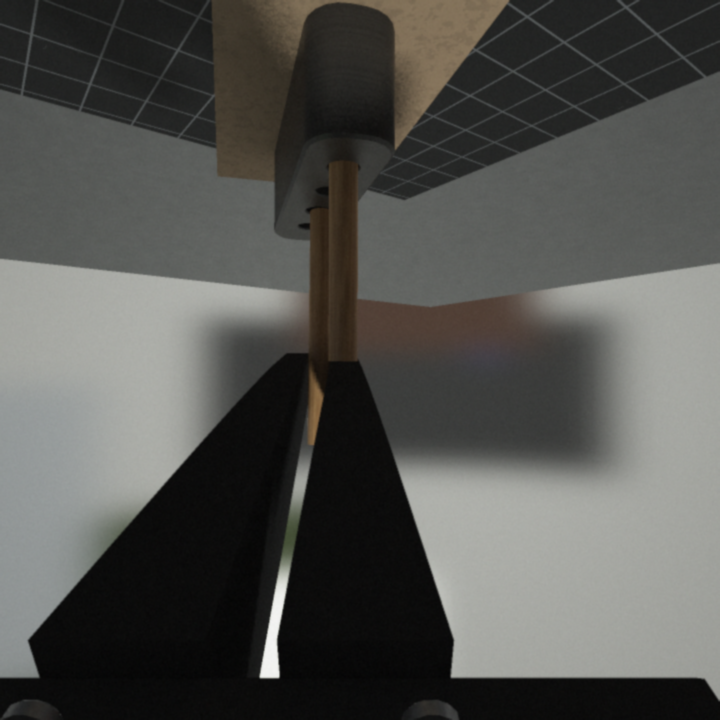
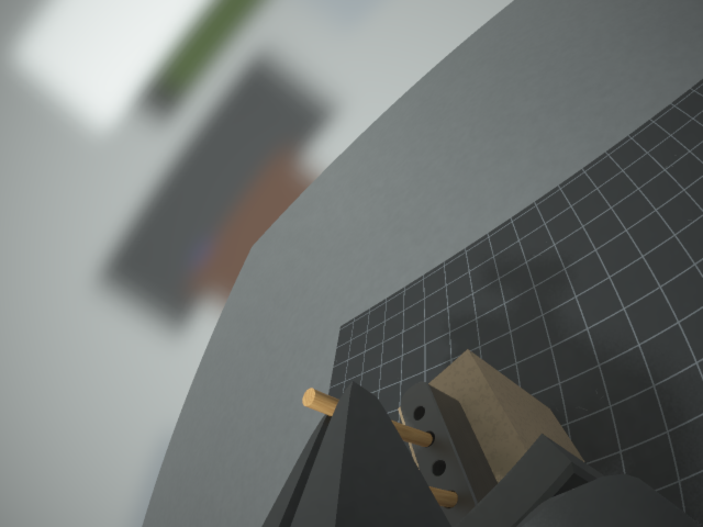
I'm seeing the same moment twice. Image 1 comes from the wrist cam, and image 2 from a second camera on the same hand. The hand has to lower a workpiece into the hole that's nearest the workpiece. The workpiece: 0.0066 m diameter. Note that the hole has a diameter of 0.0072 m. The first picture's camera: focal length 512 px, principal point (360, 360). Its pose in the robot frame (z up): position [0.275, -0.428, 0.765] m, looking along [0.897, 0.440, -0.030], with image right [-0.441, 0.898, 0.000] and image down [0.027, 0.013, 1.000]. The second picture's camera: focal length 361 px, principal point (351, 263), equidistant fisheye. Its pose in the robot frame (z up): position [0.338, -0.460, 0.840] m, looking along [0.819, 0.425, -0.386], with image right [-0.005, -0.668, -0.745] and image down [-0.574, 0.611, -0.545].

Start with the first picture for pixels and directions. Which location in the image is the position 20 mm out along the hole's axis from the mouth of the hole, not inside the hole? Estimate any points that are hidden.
(318, 280)
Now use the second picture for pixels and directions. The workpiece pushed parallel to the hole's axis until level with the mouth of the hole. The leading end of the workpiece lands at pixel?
(426, 440)
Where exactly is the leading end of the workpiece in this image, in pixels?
(426, 440)
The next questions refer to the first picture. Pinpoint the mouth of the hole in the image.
(318, 211)
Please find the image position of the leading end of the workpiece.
(321, 212)
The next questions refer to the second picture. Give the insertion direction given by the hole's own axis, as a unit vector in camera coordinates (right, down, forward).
[0.74, 0.54, 0.39]
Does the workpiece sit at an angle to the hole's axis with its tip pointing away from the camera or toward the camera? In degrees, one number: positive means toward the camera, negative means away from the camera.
-5
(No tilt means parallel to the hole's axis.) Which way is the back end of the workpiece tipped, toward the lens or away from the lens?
Toward the lens
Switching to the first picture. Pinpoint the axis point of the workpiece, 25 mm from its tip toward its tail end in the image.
(320, 297)
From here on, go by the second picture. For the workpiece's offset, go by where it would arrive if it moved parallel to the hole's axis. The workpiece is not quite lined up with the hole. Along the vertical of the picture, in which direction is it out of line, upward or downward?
Downward
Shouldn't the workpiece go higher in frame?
Yes
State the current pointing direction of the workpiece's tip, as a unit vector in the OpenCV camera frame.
[0.71, 0.52, 0.48]
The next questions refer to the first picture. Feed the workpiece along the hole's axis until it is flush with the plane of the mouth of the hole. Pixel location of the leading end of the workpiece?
(321, 211)
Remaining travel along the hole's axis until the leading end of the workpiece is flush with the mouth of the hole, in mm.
0.5 mm
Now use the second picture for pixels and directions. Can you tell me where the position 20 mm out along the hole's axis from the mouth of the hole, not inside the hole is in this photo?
(397, 426)
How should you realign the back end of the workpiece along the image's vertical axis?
Tilt it up
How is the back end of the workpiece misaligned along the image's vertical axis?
Tilted down
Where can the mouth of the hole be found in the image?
(428, 438)
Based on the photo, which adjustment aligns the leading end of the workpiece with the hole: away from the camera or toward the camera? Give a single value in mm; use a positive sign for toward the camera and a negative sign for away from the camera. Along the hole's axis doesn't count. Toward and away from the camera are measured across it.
0.4
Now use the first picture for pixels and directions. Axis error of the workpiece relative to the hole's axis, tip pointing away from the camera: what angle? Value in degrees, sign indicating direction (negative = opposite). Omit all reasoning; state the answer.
6
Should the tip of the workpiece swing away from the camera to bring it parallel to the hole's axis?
no
